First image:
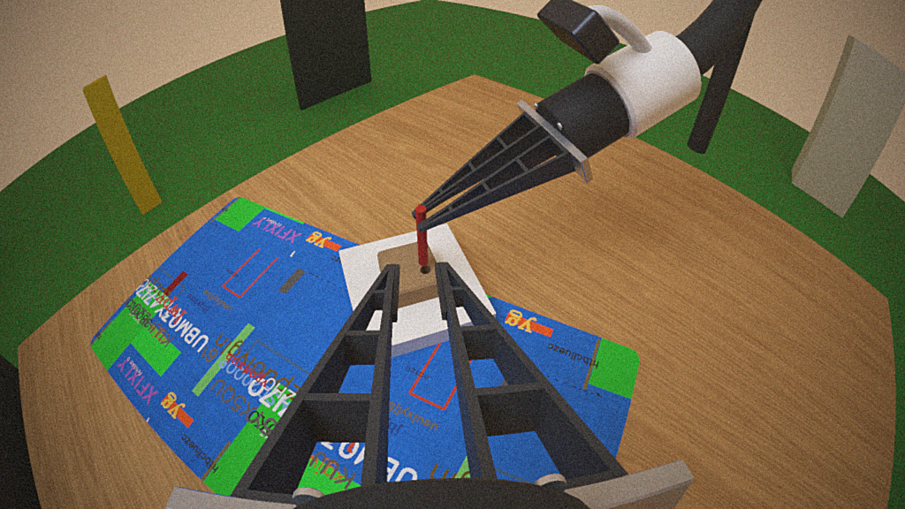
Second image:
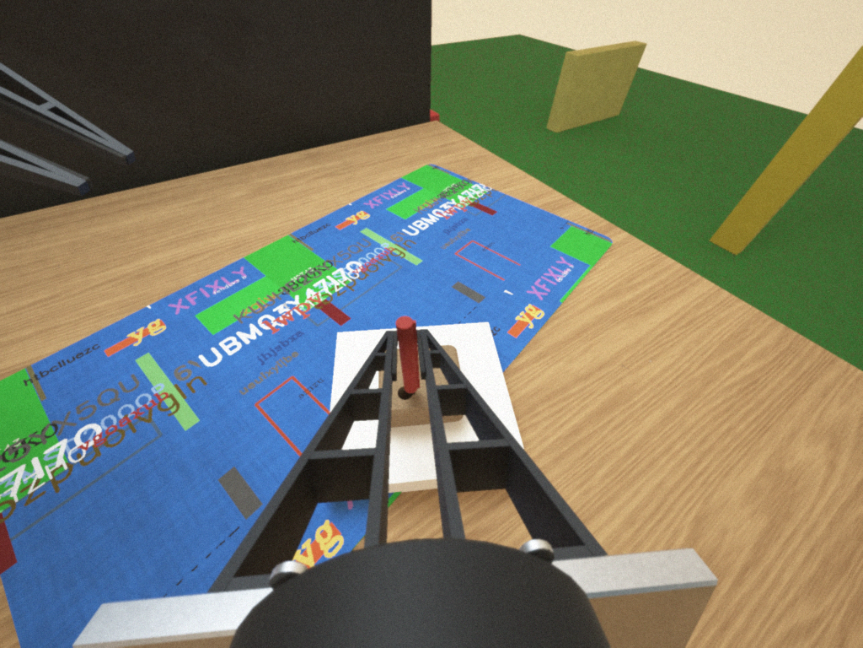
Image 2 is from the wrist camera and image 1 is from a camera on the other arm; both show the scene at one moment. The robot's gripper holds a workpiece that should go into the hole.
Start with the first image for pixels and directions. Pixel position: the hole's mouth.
(425, 269)
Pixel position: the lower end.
(423, 262)
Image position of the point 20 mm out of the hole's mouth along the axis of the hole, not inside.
(424, 253)
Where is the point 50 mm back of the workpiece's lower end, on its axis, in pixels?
(421, 220)
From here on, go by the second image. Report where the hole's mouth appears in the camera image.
(405, 392)
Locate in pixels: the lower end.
(411, 387)
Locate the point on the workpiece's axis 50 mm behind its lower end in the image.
(405, 337)
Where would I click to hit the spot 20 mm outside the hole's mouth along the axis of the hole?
(403, 376)
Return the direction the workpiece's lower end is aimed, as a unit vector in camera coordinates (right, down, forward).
[0.00, 0.64, 0.76]
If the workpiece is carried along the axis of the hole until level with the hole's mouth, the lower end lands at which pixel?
(411, 391)
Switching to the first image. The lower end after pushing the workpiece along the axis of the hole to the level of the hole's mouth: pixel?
(423, 266)
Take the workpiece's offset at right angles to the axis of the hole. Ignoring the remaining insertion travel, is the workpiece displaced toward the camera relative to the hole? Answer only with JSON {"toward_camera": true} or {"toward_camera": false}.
{"toward_camera": false}
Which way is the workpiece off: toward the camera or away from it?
Away from the camera, 3.5 mm.
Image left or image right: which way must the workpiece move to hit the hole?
Image right
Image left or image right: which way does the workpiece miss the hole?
Image left
